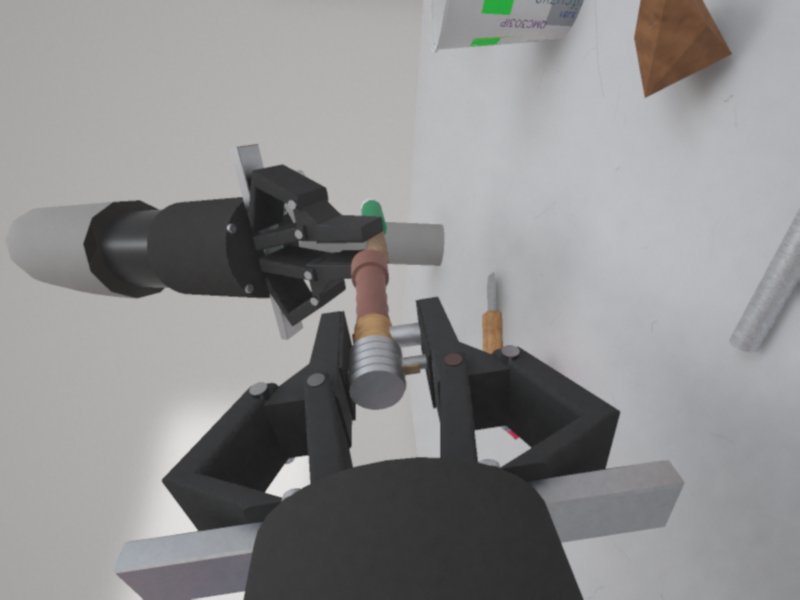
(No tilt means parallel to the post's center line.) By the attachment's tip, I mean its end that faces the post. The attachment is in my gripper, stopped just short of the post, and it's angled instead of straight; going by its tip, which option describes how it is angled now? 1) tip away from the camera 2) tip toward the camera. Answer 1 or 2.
2
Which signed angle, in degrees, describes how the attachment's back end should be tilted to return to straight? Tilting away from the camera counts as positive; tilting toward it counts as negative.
-12°
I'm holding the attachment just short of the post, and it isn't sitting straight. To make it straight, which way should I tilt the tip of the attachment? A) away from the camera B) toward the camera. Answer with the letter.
A
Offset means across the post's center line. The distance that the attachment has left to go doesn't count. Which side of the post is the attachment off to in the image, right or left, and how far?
Left, 4.2 mm
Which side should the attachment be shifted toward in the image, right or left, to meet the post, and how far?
Right, 4.2 mm
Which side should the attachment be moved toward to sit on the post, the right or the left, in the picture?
right
